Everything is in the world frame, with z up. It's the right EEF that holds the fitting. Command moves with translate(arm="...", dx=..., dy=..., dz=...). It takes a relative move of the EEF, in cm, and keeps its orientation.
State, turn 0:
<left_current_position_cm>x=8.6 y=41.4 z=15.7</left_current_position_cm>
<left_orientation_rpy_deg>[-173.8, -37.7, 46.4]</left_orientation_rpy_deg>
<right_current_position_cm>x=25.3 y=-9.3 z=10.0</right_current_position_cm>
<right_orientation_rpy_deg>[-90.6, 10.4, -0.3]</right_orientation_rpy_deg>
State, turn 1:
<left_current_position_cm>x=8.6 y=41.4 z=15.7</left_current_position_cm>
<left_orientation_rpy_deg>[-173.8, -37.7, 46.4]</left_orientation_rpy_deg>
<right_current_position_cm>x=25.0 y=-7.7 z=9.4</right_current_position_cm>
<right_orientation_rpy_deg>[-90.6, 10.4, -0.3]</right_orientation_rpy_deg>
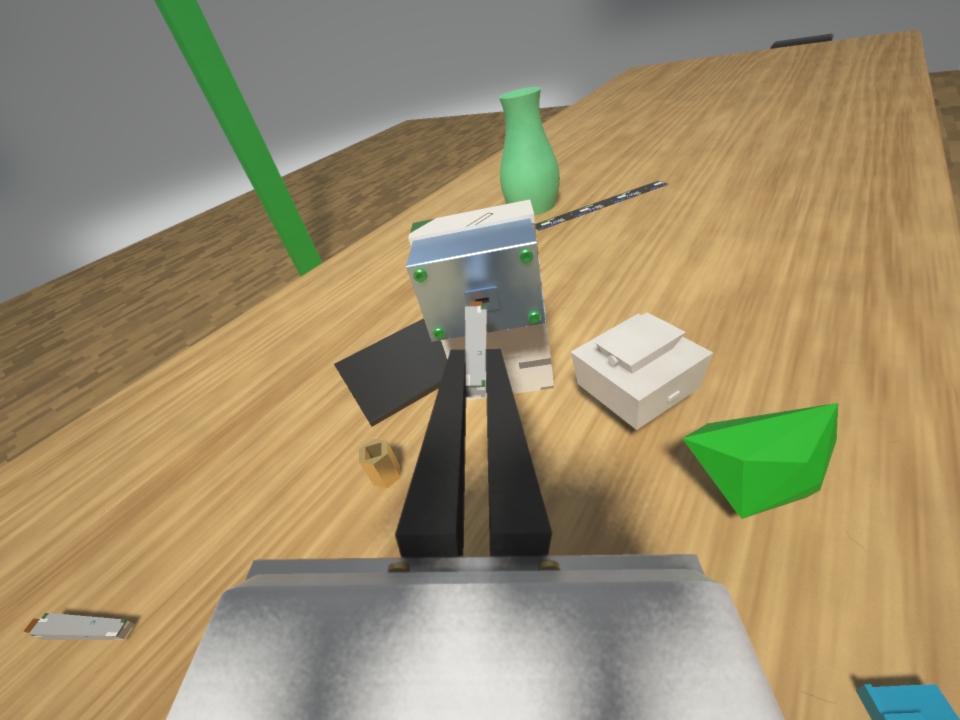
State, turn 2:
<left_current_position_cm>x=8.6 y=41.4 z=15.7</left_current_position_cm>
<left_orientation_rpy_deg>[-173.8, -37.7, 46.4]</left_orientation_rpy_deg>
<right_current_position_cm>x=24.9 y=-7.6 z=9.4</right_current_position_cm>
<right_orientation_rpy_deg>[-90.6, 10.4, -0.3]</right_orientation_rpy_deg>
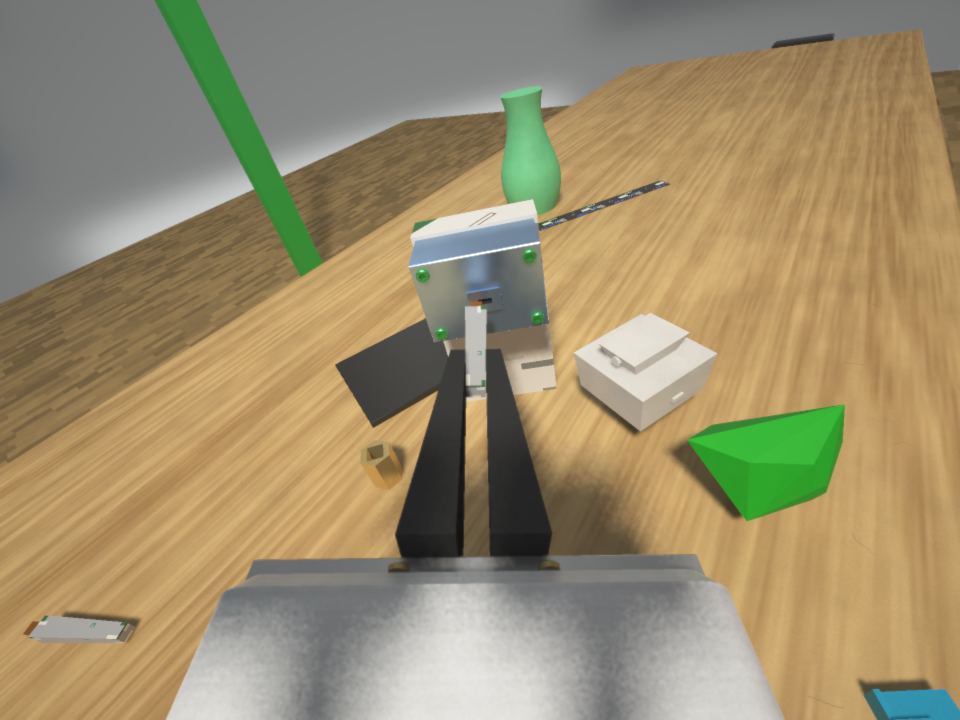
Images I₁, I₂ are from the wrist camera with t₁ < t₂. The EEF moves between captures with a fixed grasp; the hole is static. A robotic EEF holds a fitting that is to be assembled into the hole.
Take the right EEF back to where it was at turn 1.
translate(arm="right", dx=0.1, dy=-0.1, dz=0.0)
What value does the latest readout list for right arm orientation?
[-90.6, 10.4, -0.3]
